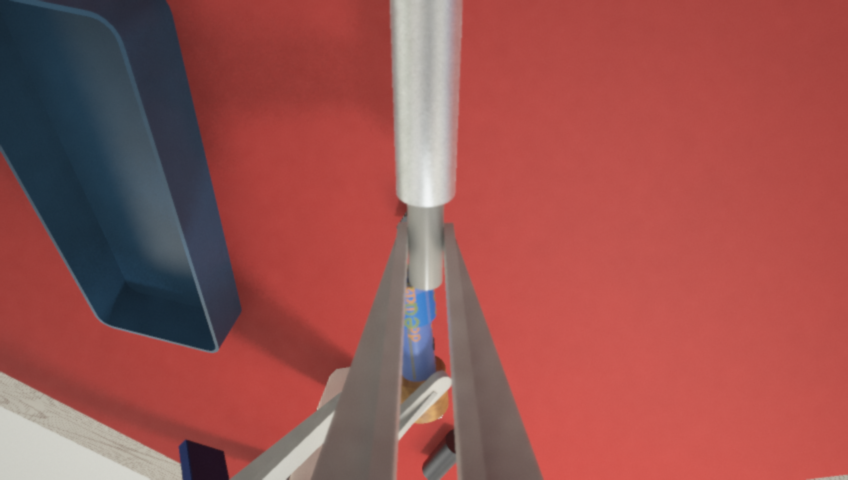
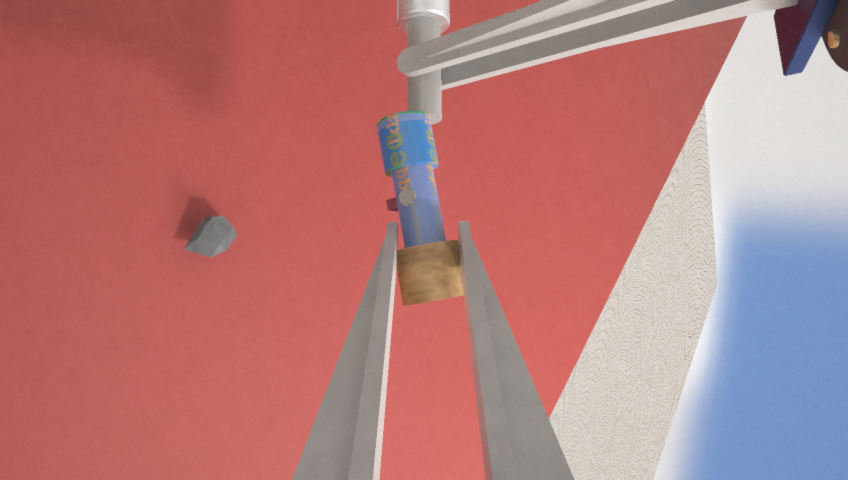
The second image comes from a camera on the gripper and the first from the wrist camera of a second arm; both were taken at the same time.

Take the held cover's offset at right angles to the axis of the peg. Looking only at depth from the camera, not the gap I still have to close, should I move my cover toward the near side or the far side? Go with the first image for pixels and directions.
Toward the near side.
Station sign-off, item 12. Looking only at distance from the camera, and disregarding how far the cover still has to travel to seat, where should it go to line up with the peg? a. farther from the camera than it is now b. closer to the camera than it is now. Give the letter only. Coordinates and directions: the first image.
b
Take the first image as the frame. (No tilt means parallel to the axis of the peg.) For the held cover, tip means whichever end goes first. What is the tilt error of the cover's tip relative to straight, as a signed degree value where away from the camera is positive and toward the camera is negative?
+8°
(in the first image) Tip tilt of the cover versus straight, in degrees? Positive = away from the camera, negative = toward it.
+8°
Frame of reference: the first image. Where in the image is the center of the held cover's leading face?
[408, 274]
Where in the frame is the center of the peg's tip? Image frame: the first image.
[425, 279]
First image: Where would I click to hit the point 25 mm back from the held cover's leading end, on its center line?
[414, 329]
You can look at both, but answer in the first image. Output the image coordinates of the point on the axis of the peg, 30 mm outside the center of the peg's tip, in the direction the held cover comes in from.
[425, 338]
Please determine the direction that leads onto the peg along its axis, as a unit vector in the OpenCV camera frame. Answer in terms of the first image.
[0.00, -0.83, -0.55]
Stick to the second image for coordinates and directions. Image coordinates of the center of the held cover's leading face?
[402, 120]
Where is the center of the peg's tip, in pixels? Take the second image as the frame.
[424, 119]
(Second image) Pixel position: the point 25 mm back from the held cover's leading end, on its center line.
[415, 189]
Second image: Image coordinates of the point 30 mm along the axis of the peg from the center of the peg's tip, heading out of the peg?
[425, 200]
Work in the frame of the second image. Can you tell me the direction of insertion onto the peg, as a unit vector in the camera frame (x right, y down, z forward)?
[-0.01, -0.99, 0.11]
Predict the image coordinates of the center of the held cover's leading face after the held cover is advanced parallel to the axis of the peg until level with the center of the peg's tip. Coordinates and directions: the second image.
[402, 116]
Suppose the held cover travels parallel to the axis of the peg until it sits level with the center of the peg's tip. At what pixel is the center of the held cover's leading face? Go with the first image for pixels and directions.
[407, 271]
